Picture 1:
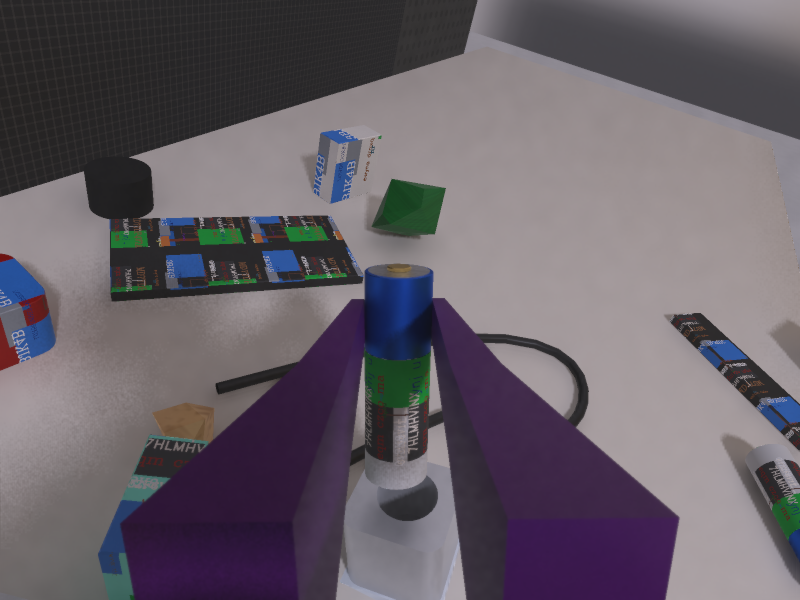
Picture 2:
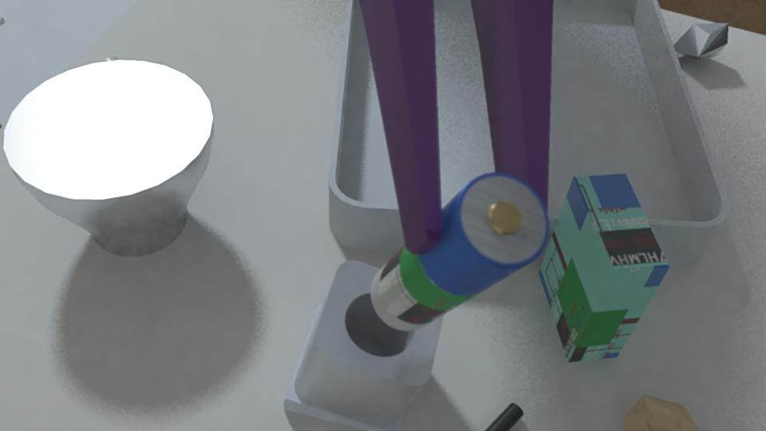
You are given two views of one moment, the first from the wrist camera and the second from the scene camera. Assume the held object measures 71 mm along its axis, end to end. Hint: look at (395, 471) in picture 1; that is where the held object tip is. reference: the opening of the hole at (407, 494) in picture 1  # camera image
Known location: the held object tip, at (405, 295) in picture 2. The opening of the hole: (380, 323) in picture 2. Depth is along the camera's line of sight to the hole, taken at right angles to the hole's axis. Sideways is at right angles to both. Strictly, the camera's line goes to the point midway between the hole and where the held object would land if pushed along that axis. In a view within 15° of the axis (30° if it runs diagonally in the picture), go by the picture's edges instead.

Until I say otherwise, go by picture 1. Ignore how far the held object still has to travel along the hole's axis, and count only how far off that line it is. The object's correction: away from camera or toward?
Away from the camera.
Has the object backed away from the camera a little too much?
No
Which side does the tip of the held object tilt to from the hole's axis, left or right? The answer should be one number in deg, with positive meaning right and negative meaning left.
-1
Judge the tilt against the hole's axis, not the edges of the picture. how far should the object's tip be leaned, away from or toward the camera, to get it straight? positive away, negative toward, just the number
+17°
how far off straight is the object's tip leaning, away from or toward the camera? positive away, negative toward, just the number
-17°
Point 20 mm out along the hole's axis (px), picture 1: (407, 455)
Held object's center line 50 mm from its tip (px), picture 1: (398, 332)
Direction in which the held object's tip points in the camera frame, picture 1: [-0.02, 0.96, 0.27]
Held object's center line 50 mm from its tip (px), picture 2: (468, 246)
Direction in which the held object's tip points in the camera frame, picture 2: [-0.26, 0.32, 0.91]
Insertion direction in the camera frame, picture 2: [-0.27, 0.58, 0.77]
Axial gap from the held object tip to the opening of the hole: 14.2 mm
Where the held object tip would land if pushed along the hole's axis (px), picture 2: (391, 318)
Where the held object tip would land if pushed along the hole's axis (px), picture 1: (396, 498)
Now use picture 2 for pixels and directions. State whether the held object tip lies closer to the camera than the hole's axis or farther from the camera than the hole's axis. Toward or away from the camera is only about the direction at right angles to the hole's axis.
Farther
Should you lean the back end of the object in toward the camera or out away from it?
away
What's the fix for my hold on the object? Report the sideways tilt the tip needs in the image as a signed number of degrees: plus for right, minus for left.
8°
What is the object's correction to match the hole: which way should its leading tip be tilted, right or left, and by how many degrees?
Right, 8 degrees
